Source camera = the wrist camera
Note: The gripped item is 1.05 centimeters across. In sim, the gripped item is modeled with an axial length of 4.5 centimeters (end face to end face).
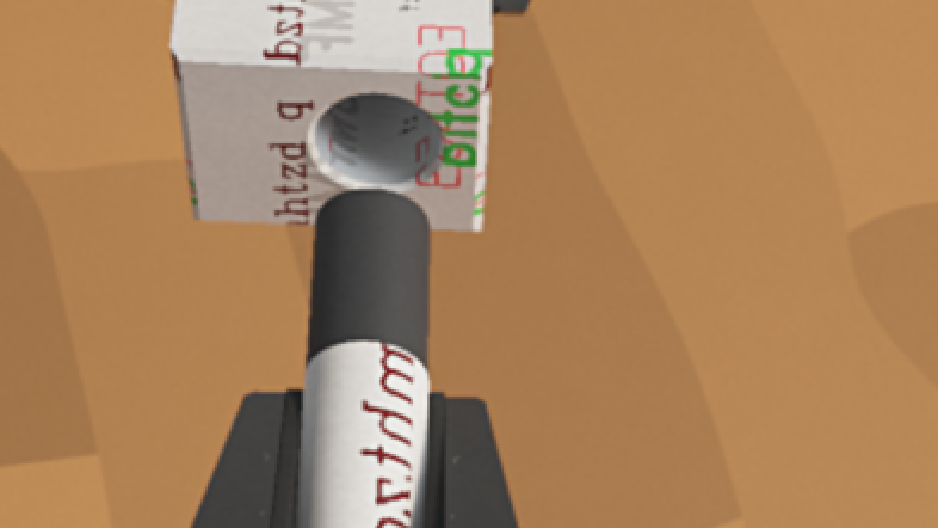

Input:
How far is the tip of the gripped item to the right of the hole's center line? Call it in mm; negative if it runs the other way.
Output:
0
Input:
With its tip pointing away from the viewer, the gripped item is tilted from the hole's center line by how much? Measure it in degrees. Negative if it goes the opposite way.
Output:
0
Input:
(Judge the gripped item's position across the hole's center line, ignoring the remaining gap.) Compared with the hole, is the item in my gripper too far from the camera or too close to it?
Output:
It's too close to the camera.
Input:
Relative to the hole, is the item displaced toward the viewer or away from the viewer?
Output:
Toward the viewer
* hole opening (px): (377, 144)
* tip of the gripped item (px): (372, 225)
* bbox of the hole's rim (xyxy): [314, 97, 440, 189]
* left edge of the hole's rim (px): (313, 140)
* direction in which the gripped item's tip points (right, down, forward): [-0.03, -0.84, 0.54]
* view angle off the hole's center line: 45 degrees
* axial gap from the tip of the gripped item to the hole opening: 13 mm
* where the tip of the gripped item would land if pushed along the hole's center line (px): (376, 118)
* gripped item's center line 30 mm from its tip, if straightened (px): (361, 498)
